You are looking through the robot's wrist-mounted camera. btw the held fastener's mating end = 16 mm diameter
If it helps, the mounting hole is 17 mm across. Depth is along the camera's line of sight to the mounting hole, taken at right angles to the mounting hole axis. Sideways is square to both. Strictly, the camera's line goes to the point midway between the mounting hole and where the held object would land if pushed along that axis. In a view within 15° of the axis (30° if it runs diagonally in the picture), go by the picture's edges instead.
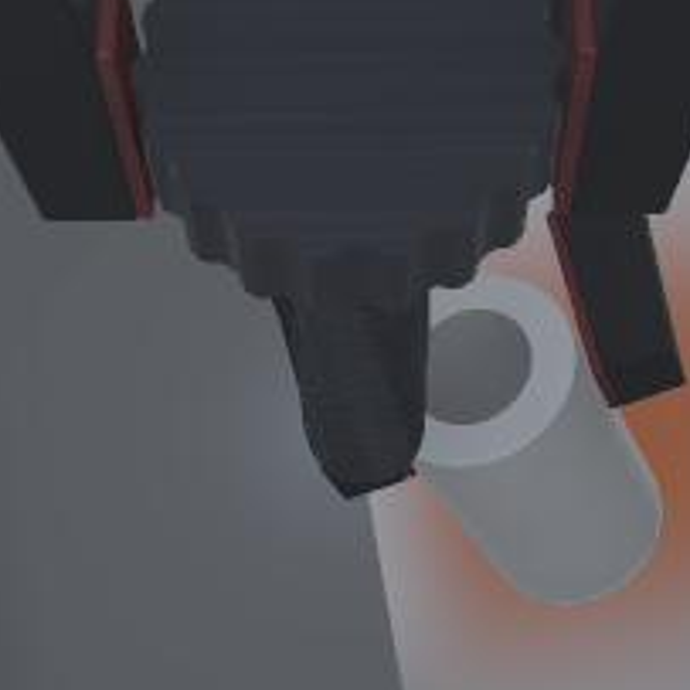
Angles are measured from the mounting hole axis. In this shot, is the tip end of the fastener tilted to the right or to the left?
It's tilted to the left.
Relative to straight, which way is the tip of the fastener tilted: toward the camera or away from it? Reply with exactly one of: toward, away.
away
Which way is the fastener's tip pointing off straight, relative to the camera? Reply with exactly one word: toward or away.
away
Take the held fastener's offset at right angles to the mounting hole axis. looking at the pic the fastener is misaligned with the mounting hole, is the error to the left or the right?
to the left
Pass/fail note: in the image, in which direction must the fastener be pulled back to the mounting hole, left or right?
Right
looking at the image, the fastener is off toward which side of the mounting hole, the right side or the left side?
the left side
